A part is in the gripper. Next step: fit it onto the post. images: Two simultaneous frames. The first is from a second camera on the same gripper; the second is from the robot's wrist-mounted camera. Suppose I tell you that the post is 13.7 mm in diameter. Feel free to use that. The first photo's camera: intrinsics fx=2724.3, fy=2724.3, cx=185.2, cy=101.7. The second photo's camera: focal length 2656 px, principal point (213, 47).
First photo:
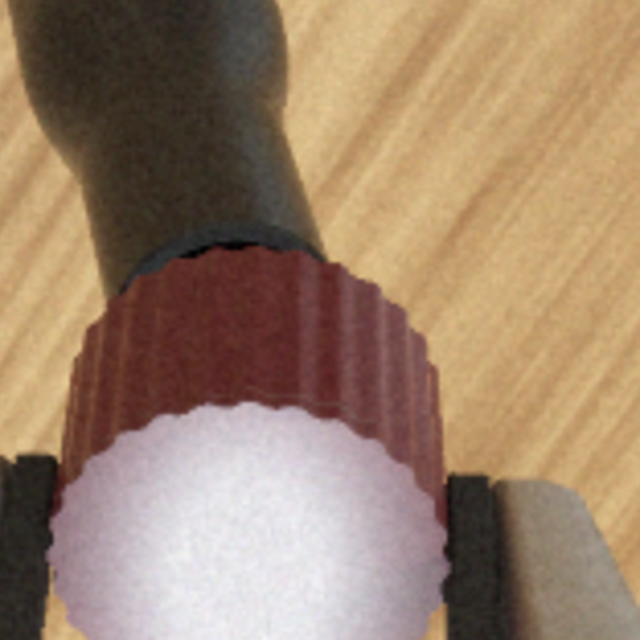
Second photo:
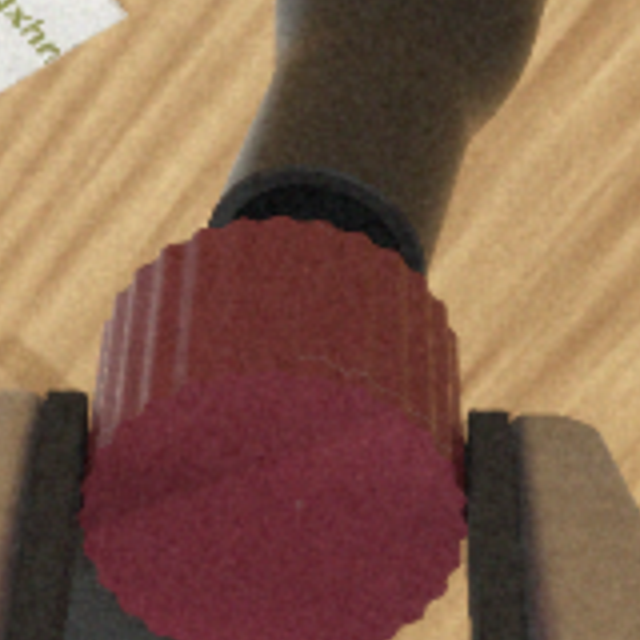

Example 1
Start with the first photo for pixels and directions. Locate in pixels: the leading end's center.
(254, 399)
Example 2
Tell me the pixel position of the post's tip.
(227, 319)
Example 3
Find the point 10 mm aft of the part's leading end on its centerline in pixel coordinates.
(249, 515)
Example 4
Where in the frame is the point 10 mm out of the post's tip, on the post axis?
(256, 424)
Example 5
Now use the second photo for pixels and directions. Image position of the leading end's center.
(279, 363)
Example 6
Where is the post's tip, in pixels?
(313, 262)
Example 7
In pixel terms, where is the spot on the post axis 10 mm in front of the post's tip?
(277, 360)
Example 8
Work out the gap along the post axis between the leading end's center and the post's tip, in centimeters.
0.90 cm
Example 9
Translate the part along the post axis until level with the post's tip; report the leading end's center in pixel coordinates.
(312, 275)
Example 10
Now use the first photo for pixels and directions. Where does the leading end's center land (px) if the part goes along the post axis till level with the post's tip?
(228, 305)
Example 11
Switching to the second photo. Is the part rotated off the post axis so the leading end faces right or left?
left
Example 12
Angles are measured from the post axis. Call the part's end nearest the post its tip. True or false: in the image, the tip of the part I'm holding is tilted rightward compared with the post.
False
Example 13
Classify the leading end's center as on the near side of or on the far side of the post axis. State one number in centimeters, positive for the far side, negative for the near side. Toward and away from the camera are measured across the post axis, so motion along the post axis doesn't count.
+0.10
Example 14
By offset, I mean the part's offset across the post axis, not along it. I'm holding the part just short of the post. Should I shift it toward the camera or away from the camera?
I should shift it toward the camera.
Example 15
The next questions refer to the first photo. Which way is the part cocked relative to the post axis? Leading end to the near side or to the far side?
far side
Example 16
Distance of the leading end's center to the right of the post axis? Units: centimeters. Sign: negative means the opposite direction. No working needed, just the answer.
+0.03
